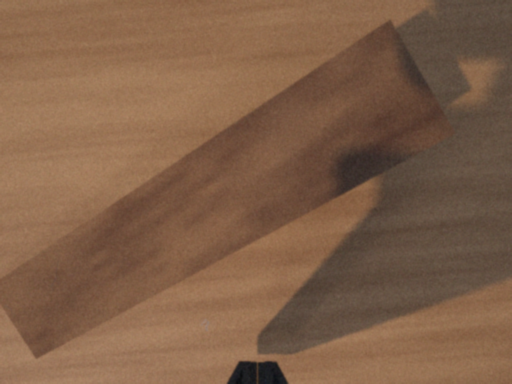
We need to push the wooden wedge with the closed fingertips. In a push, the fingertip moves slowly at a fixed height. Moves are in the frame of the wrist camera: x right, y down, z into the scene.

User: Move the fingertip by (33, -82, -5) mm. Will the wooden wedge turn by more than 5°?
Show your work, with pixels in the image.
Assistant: The push goes from (257, 371) to (396, 35).
In the image, it goes mostly up.
The center of mass is at (237, 187).
The push's line passes right of the center of mass.
Pushing up, right of the center of mass, turns it counterclockwise.
Answer: Yes.
